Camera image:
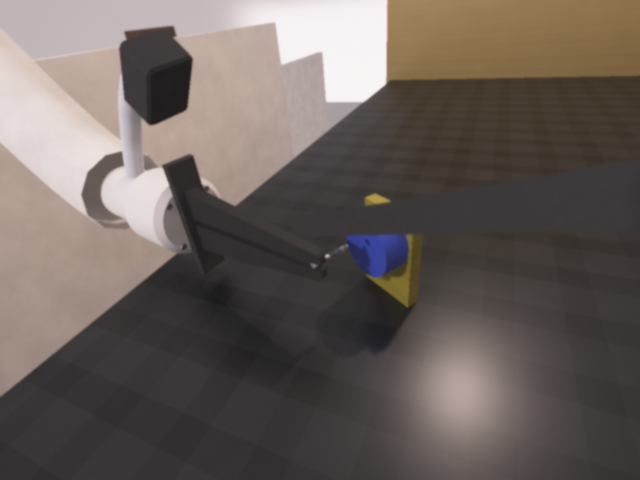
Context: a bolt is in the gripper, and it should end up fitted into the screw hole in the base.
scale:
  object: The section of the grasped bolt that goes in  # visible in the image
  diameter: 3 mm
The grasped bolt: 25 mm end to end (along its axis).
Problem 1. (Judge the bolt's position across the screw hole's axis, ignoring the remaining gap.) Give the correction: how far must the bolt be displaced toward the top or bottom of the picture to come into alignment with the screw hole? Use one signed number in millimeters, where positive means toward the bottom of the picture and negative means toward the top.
+3.5 mm
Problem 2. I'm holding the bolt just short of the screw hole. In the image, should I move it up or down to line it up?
down
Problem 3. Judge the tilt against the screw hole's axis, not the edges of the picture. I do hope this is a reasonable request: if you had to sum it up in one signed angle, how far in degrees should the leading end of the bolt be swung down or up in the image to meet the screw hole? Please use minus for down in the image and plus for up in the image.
-3°
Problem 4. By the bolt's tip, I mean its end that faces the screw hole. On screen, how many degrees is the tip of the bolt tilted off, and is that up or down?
3°, up
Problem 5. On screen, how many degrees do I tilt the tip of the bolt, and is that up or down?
3°, down
